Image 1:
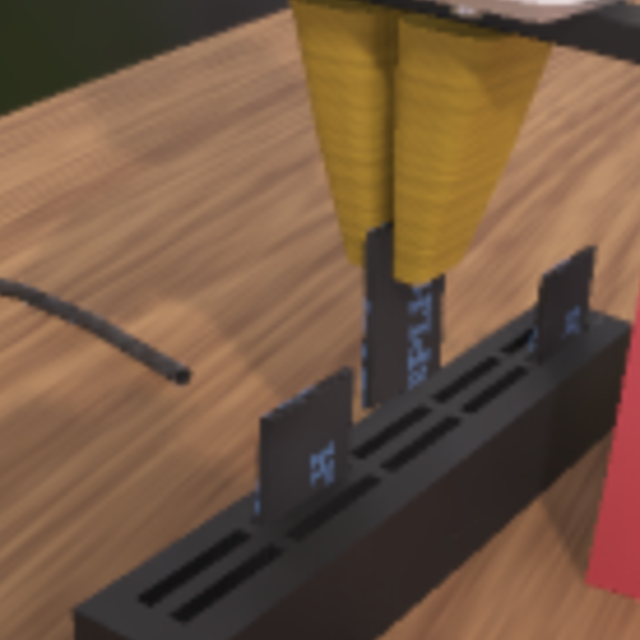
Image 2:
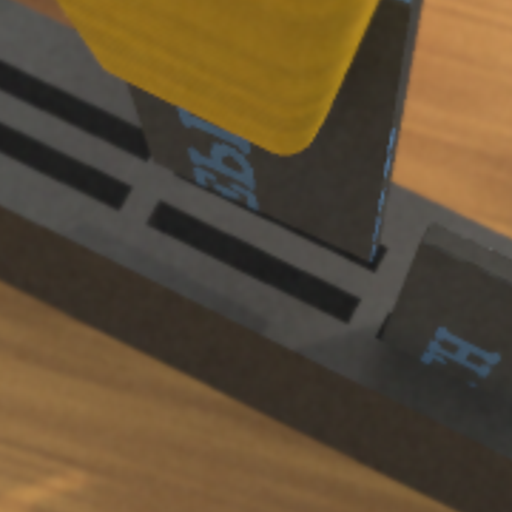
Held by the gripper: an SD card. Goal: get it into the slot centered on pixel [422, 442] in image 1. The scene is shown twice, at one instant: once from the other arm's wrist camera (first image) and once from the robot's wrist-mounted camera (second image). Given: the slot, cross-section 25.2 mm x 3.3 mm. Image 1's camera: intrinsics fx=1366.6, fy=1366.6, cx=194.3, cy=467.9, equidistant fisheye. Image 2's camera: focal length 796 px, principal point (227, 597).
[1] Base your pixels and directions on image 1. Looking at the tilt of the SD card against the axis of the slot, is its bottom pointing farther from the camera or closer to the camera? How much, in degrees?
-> 5 degrees closer
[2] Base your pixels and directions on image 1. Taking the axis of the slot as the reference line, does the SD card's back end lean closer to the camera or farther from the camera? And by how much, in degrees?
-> 5 degrees farther
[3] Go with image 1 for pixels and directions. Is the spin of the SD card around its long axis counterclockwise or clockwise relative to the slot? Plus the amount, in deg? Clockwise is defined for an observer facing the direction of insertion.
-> 0 degrees
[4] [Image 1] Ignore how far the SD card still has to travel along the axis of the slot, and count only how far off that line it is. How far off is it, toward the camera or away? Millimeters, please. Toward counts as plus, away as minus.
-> -1.9 mm
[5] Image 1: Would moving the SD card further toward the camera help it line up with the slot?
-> Yes
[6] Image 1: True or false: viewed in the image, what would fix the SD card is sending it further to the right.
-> True
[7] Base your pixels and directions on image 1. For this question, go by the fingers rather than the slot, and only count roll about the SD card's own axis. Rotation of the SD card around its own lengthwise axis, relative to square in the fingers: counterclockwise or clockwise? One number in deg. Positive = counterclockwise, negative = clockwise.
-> 0
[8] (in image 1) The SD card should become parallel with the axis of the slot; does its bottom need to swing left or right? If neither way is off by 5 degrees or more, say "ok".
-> ok
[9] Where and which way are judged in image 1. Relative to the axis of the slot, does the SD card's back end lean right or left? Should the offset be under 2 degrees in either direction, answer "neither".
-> Left
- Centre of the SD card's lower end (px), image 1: (402, 389)
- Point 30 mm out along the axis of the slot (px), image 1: (438, 290)
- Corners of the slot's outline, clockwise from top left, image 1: (377, 466), (449, 415), (464, 420), (393, 472)
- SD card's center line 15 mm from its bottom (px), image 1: (405, 310)
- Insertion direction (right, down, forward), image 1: [-0.02, 0.86, 0.51]
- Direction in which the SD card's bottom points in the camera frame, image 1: [0.02, 0.90, 0.43]
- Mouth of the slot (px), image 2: (280, 210)
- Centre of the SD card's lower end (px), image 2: (265, 202)
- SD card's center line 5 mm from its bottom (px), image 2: (262, 174)
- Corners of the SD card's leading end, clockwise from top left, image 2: (163, 145), (380, 243), (370, 262), (154, 163)
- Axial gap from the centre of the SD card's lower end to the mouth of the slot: 9.3 mm
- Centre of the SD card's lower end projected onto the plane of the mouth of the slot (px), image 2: (263, 252)
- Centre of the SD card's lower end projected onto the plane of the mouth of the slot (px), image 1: (397, 435)
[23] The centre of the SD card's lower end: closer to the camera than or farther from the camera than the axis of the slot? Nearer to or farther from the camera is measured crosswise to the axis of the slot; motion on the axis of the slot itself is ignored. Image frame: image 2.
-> Closer
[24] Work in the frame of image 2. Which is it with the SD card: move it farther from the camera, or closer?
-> Move it farther from the camera, 4.9 mm.
